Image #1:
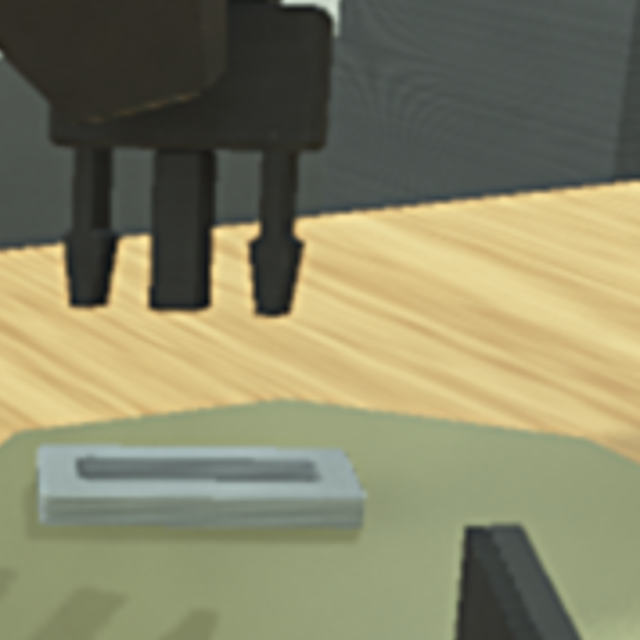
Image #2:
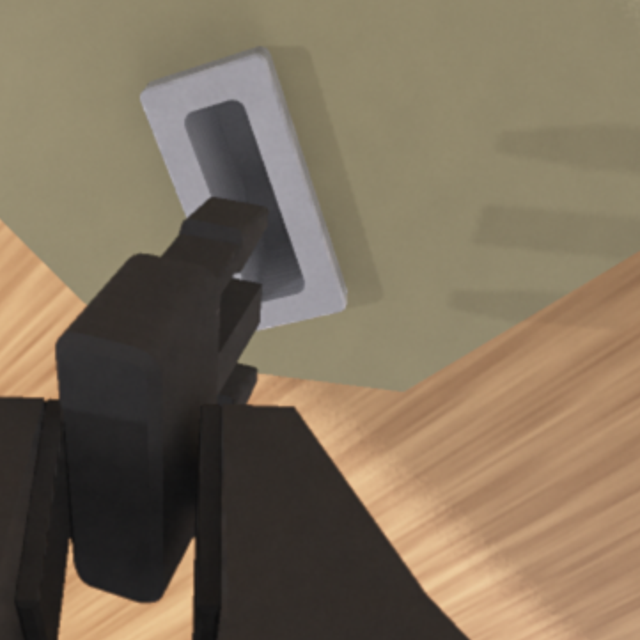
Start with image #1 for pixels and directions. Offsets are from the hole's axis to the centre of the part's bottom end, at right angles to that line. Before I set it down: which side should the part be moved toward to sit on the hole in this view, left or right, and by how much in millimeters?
Right, 3.4 millimeters
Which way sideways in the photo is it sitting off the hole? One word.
left
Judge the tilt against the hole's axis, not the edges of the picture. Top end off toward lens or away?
away
